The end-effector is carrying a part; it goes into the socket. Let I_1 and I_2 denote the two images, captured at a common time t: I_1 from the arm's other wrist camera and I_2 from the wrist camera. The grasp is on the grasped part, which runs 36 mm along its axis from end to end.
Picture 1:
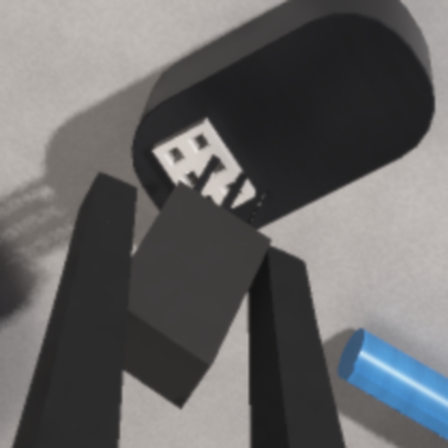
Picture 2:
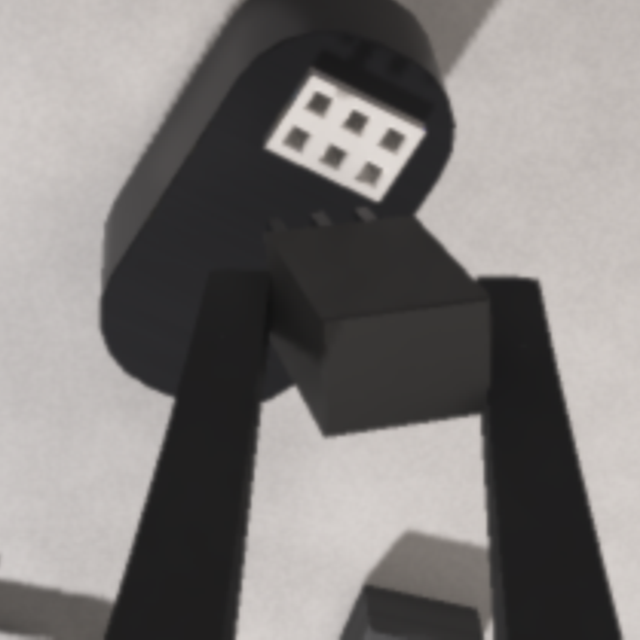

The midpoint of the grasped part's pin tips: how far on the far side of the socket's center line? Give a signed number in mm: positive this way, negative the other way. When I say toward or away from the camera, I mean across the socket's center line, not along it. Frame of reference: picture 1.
-5.3
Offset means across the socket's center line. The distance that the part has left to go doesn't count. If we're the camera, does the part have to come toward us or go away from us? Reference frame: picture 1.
away from us
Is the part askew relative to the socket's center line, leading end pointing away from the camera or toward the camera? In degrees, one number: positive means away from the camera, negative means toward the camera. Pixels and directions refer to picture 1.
-12
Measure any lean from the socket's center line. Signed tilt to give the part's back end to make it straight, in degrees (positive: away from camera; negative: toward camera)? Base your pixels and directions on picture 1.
-12°
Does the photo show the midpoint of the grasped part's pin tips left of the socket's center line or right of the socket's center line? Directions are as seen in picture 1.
Right
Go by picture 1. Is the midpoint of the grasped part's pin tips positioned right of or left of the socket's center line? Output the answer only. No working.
Right
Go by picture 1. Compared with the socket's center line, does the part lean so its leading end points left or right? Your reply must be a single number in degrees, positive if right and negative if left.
12
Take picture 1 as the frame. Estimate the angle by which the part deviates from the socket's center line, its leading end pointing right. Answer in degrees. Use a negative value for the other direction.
12
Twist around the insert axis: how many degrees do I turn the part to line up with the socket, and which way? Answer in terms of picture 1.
31°, clockwise
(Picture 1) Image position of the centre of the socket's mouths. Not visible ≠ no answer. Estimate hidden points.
x=203, y=173
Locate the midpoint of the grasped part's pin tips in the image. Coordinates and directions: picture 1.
x=236, y=187
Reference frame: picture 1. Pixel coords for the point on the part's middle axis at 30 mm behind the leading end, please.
x=162, y=321
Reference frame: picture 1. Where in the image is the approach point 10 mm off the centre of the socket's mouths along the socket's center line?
x=195, y=204
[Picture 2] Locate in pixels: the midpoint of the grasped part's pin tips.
x=317, y=241
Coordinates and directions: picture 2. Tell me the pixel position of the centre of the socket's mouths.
x=345, y=139
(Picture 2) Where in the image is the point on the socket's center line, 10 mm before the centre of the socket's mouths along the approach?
x=355, y=185
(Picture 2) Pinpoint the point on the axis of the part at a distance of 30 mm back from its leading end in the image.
x=390, y=342
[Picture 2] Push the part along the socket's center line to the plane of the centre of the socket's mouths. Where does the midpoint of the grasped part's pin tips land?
x=309, y=190
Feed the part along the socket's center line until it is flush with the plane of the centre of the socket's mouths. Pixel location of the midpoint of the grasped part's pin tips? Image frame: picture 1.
x=242, y=154
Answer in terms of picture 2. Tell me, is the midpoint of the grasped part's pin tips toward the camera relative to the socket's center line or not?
No
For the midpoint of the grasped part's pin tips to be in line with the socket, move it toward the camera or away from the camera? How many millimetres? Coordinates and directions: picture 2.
Toward, 5.8 mm
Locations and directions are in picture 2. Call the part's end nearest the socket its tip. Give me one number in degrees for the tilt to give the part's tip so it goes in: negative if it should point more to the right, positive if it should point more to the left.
-11°
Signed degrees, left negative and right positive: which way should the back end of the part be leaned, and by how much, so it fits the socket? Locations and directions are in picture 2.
-11°
